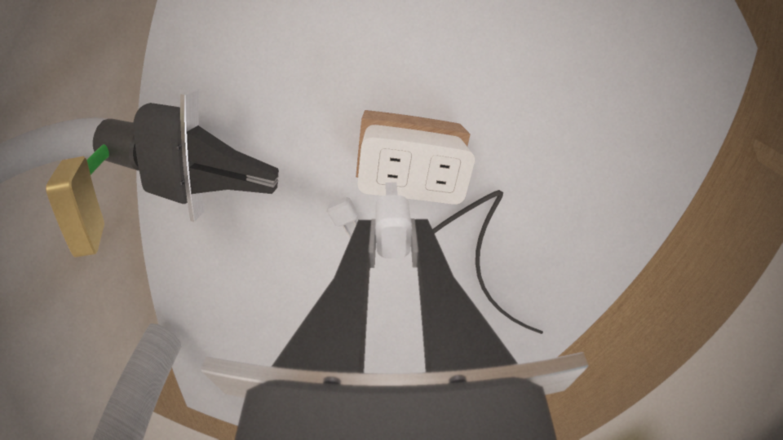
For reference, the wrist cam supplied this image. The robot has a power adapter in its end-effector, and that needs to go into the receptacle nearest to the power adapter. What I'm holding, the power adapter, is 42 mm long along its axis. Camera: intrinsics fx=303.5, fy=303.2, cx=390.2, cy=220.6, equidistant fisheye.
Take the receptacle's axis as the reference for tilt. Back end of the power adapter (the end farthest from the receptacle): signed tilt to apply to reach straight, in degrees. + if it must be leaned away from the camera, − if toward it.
-8.4°
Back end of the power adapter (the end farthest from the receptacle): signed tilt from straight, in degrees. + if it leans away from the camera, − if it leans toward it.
8.4°
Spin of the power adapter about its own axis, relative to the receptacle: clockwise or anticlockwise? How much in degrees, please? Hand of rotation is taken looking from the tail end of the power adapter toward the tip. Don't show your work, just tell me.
Anticlockwise, 8.5°
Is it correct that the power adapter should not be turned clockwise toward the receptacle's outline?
No
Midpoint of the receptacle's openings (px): (393, 168)
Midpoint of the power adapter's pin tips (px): (391, 192)
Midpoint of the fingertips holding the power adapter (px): (393, 226)
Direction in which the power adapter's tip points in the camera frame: [-0.03, -0.64, 0.77]
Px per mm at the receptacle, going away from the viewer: 1.3
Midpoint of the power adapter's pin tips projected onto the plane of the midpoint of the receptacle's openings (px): (390, 165)
